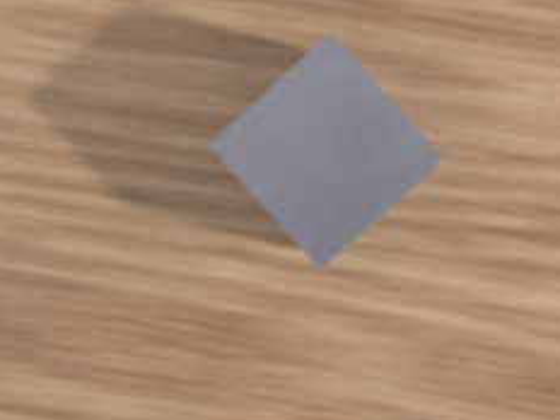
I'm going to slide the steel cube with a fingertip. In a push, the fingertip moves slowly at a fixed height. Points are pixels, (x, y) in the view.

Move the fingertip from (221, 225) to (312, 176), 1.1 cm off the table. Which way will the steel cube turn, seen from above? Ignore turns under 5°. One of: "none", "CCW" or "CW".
none
